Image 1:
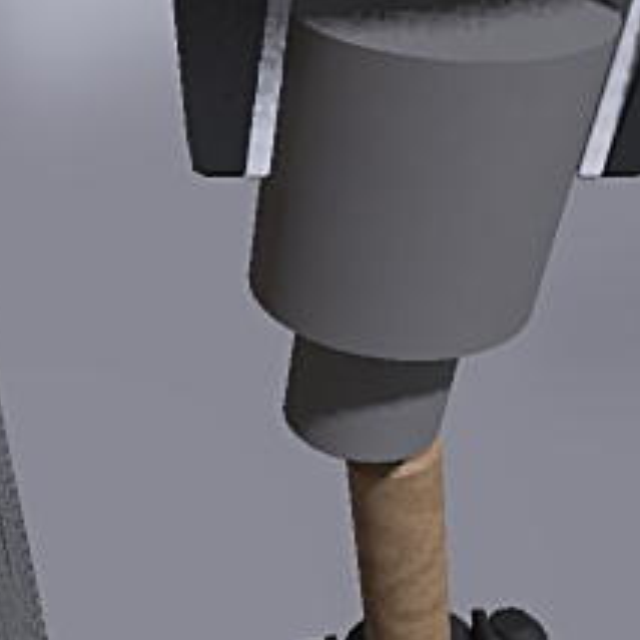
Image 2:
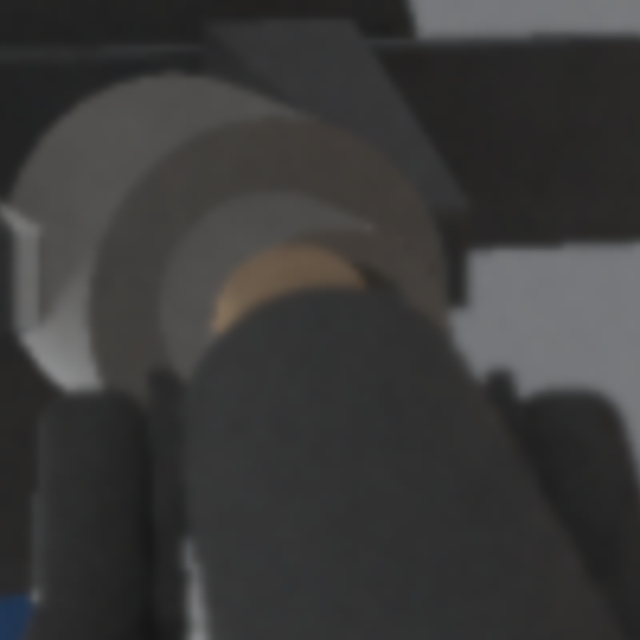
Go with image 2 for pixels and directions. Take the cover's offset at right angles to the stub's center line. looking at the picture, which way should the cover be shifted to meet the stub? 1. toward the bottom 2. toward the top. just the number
2
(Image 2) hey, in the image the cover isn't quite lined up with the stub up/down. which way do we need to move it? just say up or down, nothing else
up
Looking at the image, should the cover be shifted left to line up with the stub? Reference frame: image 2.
Yes
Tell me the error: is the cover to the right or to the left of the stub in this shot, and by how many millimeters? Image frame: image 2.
To the right, 2.9 millimeters
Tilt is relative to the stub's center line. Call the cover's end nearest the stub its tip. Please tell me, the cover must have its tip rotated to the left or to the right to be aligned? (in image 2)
To the left.
